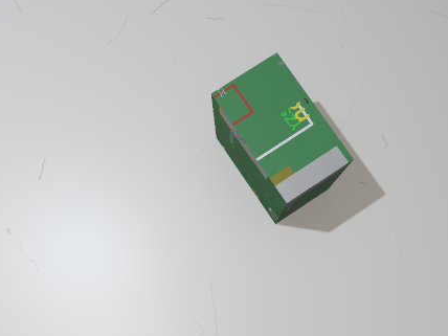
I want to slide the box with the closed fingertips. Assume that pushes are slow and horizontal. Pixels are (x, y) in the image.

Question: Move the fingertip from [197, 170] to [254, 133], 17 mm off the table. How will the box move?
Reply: It slides, and turns clockwise by about 20° (seen from above).
